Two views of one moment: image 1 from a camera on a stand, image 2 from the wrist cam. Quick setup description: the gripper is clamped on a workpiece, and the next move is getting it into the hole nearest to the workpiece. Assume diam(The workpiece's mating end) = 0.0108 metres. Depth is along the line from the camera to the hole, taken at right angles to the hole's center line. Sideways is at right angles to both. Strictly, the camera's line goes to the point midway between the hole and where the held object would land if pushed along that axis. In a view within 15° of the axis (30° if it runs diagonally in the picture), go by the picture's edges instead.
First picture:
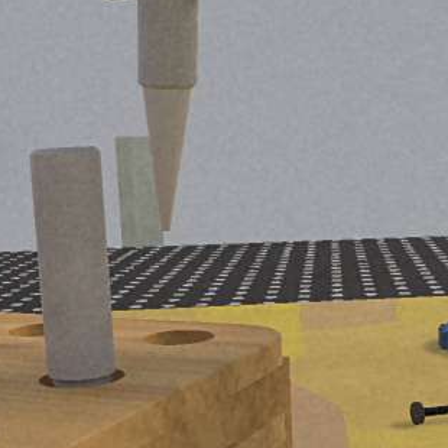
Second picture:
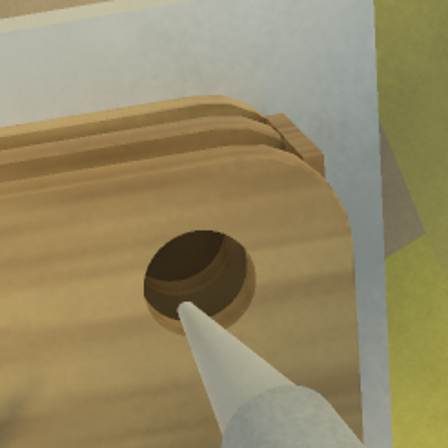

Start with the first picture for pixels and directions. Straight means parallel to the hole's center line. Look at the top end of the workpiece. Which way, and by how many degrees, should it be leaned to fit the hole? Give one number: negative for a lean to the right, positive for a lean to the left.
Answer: +4°
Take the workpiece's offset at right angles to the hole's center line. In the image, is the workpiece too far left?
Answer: Yes
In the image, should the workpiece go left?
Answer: No
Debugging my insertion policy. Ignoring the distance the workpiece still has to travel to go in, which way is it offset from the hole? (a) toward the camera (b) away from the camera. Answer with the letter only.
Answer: b
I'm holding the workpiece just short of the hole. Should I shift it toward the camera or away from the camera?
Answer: I should shift it toward the camera.
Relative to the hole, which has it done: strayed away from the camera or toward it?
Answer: away
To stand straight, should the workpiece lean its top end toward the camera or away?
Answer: away
